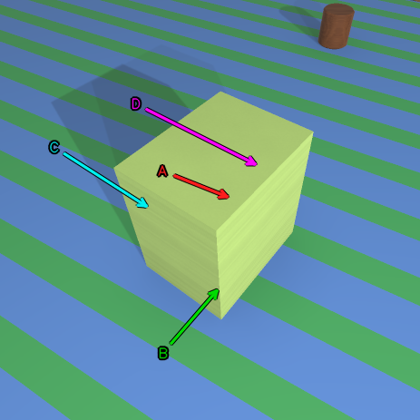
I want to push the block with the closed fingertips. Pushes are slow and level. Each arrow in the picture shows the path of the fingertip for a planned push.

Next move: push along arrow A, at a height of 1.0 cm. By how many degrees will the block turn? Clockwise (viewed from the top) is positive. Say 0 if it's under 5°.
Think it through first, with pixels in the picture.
The push goes from (174, 175) to (226, 196).
In the picture, it goes mostly right.
The center of mass is at (220, 206). Projected to the push's height, it's at (222, 237).
The push's line passes above the center of mass.
Pushing right, above the center of mass, turns it clockwise.
Answer: 35
